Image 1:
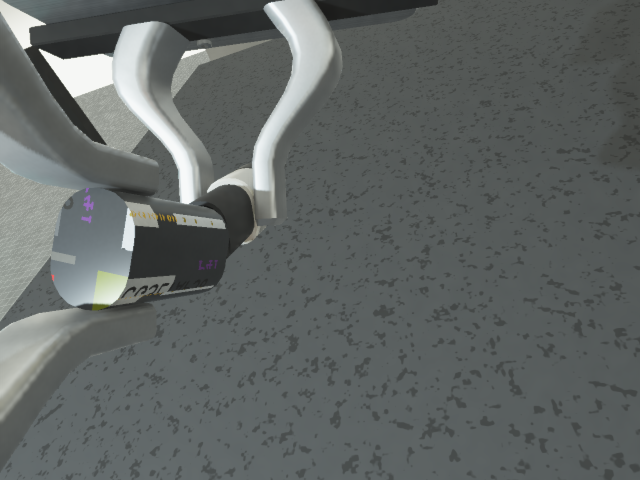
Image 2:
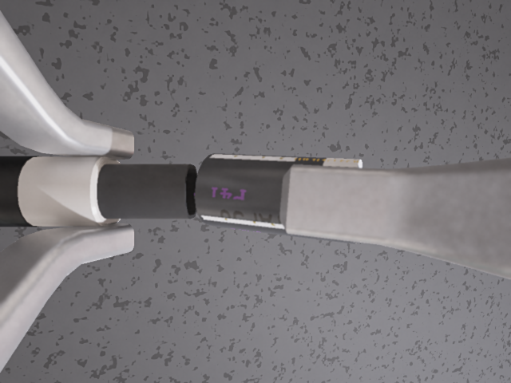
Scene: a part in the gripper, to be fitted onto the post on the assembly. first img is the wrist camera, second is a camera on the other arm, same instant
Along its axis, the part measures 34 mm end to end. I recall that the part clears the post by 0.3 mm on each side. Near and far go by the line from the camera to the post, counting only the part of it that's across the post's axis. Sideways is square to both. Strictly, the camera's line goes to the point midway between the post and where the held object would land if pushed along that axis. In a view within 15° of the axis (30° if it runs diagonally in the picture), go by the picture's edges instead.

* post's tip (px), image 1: (204, 234)
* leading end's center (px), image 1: (196, 249)
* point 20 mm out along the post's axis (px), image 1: (166, 263)
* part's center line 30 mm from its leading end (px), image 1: (109, 248)
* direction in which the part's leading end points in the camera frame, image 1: [0.28, 0.02, 0.96]
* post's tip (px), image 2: (192, 191)
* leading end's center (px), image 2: (216, 191)
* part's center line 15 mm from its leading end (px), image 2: (273, 196)
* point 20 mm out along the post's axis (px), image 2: (274, 191)
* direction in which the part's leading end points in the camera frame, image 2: [-0.93, -0.07, 0.37]
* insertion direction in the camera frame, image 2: [-1.00, 0.00, 0.01]
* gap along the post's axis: 5.8 mm
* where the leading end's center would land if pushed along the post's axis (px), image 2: (193, 191)
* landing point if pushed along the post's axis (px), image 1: (206, 241)

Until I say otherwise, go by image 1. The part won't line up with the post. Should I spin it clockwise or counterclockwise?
Spin it 11° counterclockwise.

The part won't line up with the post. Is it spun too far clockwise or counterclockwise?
It's spun 11° too far clockwise.

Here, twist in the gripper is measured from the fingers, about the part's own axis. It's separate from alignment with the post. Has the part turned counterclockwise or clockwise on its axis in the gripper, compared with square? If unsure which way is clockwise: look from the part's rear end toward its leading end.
clockwise

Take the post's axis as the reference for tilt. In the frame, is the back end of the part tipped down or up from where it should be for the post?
up

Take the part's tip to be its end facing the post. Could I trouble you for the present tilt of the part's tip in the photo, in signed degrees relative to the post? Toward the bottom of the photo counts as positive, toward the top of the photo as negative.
+20°

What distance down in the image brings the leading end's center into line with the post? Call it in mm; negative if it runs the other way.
-1.8

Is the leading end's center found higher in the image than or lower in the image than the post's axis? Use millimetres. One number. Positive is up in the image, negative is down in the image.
-1.8

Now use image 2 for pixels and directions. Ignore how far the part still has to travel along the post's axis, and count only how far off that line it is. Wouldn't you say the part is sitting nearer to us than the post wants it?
No

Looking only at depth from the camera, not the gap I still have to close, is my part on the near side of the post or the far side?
It's on the far side.
